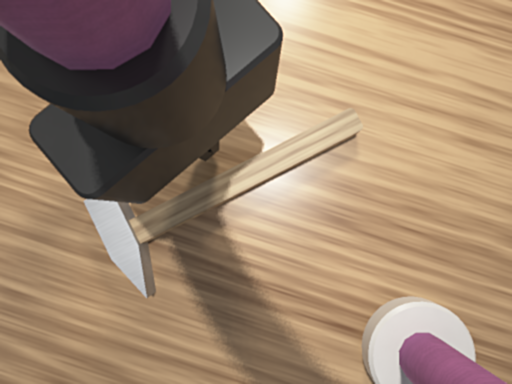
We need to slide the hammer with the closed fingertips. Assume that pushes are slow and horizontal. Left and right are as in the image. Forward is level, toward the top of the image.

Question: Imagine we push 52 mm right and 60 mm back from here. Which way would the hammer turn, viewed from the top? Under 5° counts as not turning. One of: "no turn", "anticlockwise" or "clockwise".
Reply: clockwise
